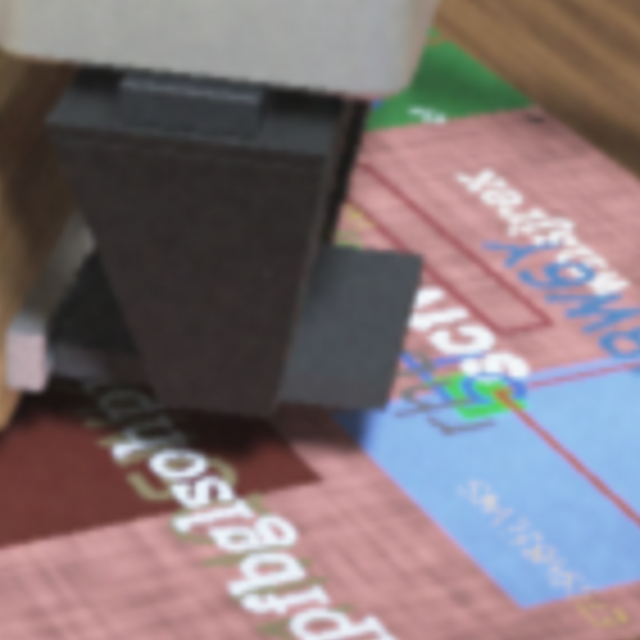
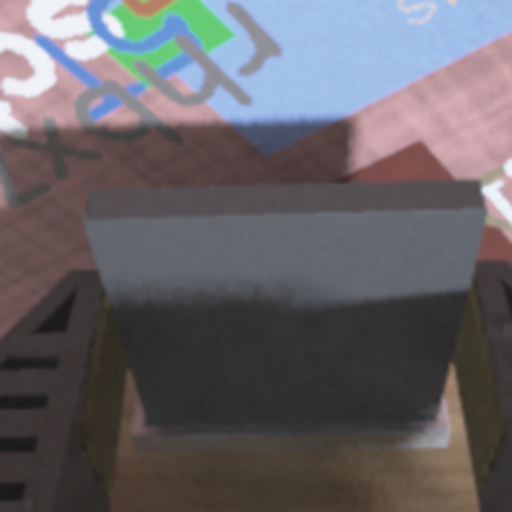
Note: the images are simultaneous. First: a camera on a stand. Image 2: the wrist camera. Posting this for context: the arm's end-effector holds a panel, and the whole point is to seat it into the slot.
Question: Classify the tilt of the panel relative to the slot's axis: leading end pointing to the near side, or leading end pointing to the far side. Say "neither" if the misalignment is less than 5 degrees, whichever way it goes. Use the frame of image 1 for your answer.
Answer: neither
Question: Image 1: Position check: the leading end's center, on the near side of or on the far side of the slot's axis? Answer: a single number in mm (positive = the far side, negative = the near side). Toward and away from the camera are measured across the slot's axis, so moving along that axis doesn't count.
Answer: -0.3
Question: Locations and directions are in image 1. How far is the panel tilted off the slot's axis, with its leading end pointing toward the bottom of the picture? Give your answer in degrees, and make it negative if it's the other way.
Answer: 0
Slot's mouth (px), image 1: (80, 291)
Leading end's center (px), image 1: (88, 293)
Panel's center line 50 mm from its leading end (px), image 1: (395, 328)
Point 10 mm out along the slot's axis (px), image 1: (141, 298)
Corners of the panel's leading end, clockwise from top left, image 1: (118, 219), (118, 246), (55, 374), (55, 345)
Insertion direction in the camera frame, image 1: [-0.99, -0.11, 0.05]
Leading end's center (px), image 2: (291, 404)
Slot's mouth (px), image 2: (289, 407)
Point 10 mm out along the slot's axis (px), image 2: (288, 378)
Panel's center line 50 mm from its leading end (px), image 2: (284, 208)
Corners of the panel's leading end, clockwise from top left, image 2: (149, 392), (434, 386), (438, 415), (146, 421)
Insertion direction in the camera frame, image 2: [0.03, 0.70, 0.72]
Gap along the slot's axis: 1.3 mm
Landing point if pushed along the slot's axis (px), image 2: (291, 407)
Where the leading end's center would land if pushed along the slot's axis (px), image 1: (80, 292)
